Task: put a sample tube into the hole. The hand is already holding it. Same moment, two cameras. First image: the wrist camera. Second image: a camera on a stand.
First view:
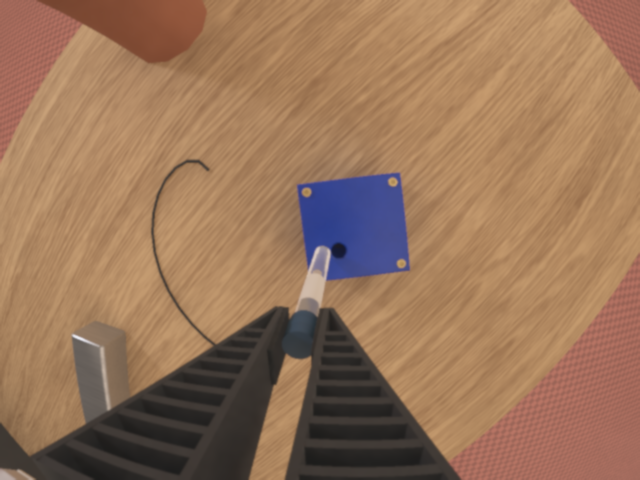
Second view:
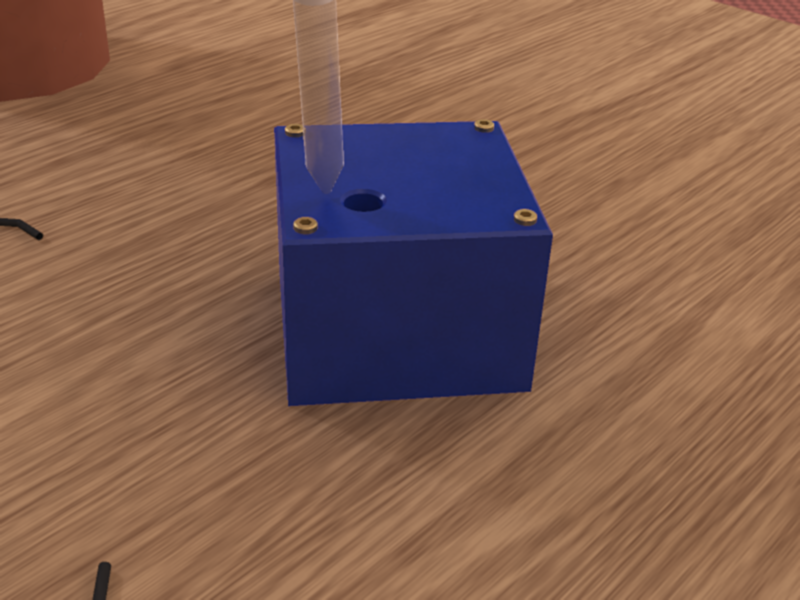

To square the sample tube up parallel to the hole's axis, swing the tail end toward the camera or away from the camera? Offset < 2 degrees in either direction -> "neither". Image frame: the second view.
away

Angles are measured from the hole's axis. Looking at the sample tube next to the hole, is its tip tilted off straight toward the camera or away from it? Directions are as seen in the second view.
Its tip is tilted off away from the camera.

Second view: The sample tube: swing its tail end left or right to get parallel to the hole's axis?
right

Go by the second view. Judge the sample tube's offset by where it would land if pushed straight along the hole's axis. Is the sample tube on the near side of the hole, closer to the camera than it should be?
No

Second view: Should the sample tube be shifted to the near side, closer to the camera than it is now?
Yes

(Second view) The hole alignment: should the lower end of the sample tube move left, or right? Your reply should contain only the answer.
right

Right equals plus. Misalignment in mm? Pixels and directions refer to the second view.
-8.9 mm
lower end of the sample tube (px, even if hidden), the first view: (323, 249)
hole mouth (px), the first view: (338, 251)
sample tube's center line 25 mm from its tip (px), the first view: (320, 263)
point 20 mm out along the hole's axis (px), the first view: (338, 256)
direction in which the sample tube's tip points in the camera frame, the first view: [0.09, -0.27, 0.96]
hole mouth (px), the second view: (363, 200)
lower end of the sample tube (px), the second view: (326, 191)
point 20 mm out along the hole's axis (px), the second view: (364, 123)
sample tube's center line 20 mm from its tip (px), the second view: (322, 120)
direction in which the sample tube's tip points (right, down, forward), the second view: [0.00, 0.73, 0.69]
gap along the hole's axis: 1.5 mm
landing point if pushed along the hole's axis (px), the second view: (326, 196)
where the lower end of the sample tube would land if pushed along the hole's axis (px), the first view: (323, 249)

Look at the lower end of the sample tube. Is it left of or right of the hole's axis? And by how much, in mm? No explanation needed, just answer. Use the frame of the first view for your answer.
left, 8.9 mm

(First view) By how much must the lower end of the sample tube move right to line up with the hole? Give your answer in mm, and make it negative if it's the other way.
8.9

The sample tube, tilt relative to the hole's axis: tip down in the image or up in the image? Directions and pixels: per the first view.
up

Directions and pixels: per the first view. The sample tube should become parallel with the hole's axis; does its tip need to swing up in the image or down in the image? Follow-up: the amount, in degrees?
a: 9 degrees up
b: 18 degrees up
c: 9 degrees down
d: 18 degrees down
c

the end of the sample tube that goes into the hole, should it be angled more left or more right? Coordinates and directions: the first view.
left

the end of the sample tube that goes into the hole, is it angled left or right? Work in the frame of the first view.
right
